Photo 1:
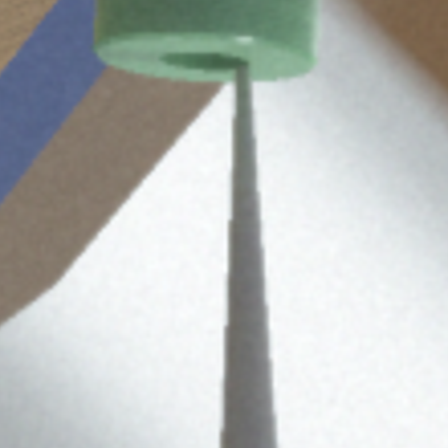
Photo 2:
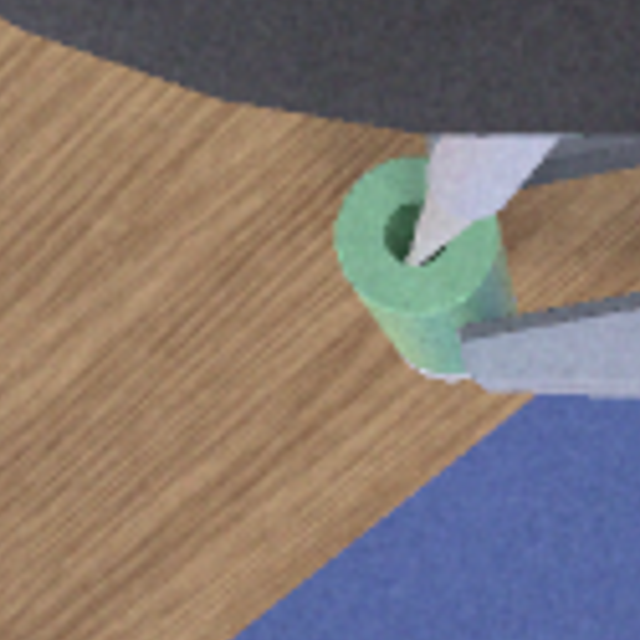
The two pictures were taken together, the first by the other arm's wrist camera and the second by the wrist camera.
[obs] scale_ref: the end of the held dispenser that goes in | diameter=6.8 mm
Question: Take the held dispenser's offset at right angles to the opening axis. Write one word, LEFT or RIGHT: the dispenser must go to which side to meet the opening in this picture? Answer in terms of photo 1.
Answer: LEFT
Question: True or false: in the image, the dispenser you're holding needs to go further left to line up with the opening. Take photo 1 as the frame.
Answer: True
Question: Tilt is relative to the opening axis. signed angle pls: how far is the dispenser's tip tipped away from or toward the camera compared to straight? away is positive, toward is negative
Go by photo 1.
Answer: +10°
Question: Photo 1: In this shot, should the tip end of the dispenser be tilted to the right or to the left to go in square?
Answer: It should be tilted to the right.
